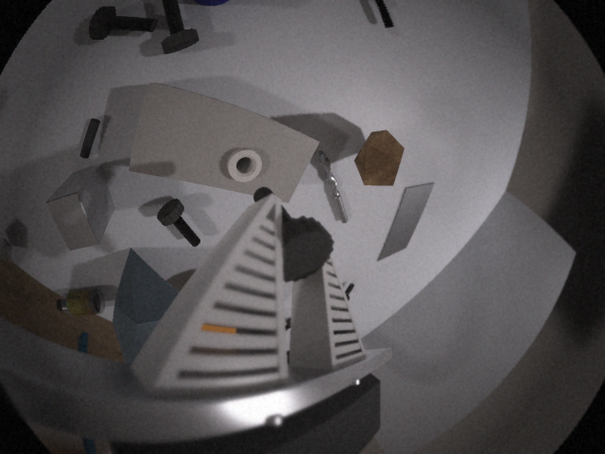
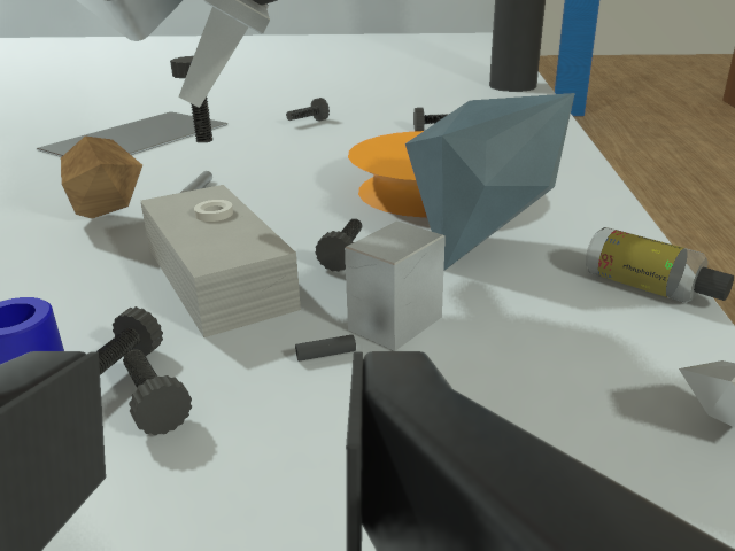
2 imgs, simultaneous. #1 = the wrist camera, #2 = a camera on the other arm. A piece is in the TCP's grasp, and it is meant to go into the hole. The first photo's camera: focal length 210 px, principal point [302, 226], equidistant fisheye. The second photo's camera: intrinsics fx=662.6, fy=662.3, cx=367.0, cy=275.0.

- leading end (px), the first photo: [262, 195]
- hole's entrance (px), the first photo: [245, 166]
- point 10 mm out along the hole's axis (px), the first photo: [249, 173]
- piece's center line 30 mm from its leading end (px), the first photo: [295, 244]
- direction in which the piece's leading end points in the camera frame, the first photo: [-0.45, -0.58, 0.68]
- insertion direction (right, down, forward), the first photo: [-0.44, -0.58, 0.68]
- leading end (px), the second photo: [204, 140]
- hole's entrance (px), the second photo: [213, 206]
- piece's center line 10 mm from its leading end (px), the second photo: [201, 119]
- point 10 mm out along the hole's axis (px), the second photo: [210, 186]
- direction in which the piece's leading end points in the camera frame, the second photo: [0.03, 0.89, 0.46]
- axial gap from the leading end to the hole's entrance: 32.1 mm
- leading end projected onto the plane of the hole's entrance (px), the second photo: [213, 206]
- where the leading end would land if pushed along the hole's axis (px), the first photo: [244, 166]
